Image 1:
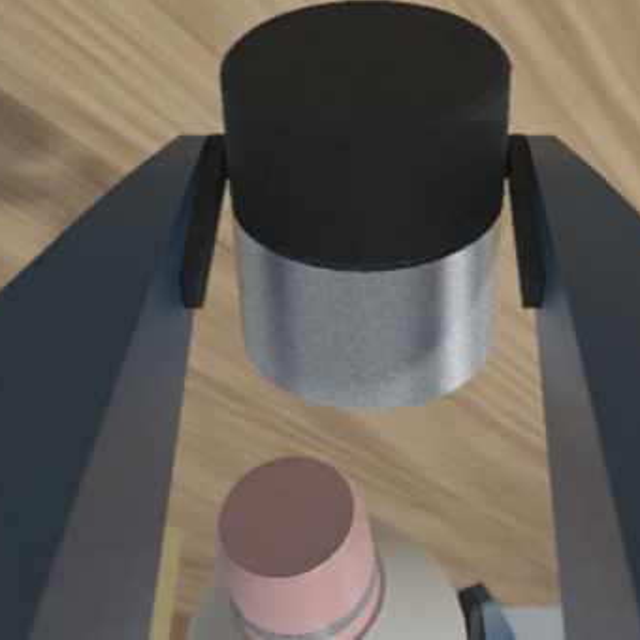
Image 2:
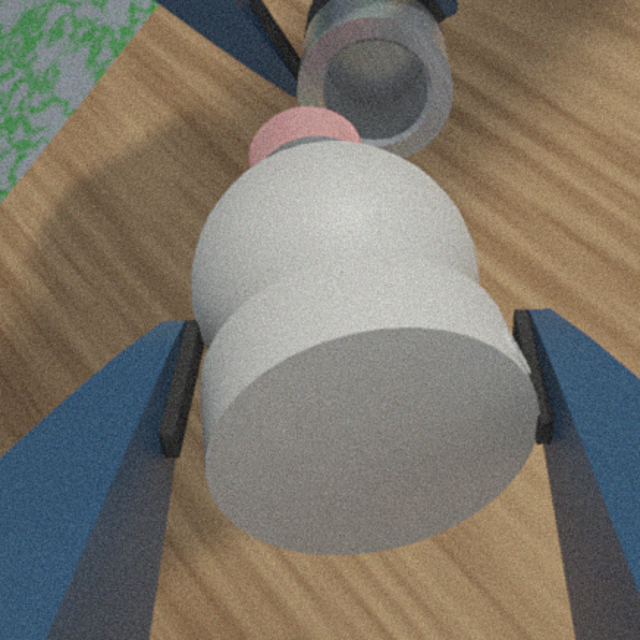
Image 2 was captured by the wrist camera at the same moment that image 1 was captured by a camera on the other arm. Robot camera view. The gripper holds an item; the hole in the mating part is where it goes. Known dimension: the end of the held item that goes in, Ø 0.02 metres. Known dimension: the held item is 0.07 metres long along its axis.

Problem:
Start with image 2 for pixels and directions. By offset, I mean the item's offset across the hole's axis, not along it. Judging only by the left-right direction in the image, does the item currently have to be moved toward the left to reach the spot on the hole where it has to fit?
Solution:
No
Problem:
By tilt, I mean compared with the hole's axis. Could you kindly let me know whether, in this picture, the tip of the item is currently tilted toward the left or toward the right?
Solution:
The tip is tilted toward the left.
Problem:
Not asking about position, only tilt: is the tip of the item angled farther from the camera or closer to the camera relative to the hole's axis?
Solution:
closer
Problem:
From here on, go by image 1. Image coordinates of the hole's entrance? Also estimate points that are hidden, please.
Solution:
(370, 320)
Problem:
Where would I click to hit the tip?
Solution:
(286, 514)
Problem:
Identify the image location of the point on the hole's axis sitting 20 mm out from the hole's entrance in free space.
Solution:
(372, 439)
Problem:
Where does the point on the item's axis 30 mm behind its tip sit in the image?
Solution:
(320, 629)
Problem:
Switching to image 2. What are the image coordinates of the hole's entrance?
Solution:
(375, 93)
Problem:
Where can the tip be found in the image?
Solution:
(304, 151)
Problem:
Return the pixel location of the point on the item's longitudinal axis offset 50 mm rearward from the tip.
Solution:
(350, 341)
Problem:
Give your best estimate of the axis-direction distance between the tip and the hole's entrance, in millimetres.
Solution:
27 mm
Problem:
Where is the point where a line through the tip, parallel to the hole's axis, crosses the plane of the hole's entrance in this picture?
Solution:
(311, 91)
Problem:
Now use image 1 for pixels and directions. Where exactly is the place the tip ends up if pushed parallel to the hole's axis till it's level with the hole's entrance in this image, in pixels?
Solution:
(275, 357)
